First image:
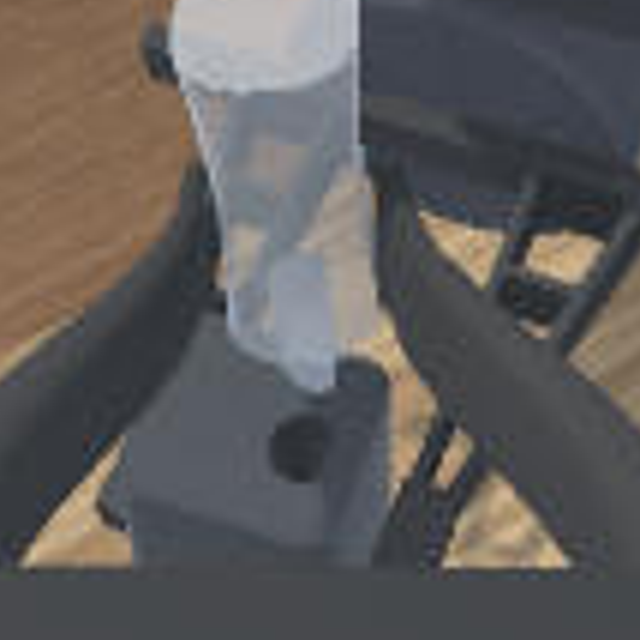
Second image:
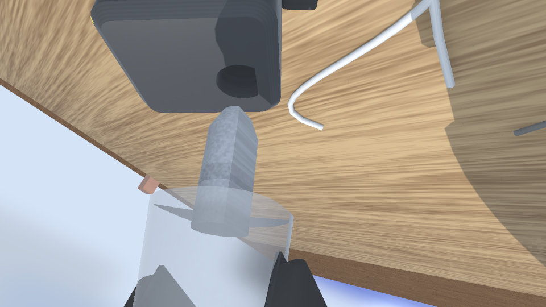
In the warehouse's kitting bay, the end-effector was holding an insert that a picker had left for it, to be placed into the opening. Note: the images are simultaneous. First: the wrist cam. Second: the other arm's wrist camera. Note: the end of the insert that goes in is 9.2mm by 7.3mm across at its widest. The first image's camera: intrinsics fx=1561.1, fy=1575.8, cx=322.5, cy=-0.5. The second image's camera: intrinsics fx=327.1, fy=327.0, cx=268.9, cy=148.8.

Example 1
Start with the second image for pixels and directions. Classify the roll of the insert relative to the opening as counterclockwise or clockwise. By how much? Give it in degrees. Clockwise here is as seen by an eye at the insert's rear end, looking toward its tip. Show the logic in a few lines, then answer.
Across its tip, its midline runs from (227, 116) to (248, 112)
Matched to the opening, that would run from (225, 114) to (249, 115)
So it's rolled about 21° counterclockwise
Answer: 21° counterclockwise

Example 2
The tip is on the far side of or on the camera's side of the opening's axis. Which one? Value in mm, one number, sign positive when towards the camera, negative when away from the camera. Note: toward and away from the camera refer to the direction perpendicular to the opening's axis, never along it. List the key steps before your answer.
The second image: tip at (237, 114), opening at (241, 82)
The first image: tip at (318, 374), opening at (303, 448)
Let g be the gap along the axis, d the offset away from the second image's camera, and s the offset to the right in the second image
s ≈ -0.1 mm
In the second image it looks 5.7 mm out along the axis: 0.77 g + 0.64 d = 5.7
In the first image it looks 9.4 mm out along the axis: 0.54 g - 0.69 d - 0.47 s = 9.4
Solving: g = 11.3 mm, d = -4.7 mm
Answer: 4.7

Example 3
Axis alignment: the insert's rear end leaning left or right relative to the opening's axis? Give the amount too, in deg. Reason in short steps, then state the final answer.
Tip at (237, 114)
20 mm back along its center line: (222, 225)
If it were straight, that would be at (228, 224)
The difference has a component of 6.1 px left
At about 6.66 px/mm, that's 6.1 / 6.66 = 0.9 mm
Its rear end leans asin(0.9 / 20) = 3° that way, so its tip points right
Answer: 3° left

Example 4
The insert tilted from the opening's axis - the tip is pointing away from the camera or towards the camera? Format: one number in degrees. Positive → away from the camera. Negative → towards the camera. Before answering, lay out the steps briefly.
Tip at (237, 114)
20 mm back along its center line: (222, 225)
If it were straight, that would be at (228, 224)
The difference has a component of 1.7 px away from the camera
At about 1.8 px/mm, that's 1.7 / 1.8 = 0.9 mm
Its rear end leans asin(0.9 / 20) = 3° that way, so its tip points towards the camera
Answer: -3

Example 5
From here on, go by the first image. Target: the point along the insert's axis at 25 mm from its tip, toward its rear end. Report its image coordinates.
(300, 257)

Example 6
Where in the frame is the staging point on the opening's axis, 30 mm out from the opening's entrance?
(296, 312)

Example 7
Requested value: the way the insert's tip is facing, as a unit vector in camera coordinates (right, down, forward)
[0.09, 0.74, 0.67]

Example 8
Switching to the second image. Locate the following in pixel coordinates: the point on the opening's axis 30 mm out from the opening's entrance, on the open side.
(228, 224)

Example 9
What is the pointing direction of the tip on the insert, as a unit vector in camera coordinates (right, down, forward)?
[0.08, -0.89, 0.44]

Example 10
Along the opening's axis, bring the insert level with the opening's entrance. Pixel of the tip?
(241, 67)

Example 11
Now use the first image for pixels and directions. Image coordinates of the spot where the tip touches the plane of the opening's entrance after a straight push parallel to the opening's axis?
(320, 422)
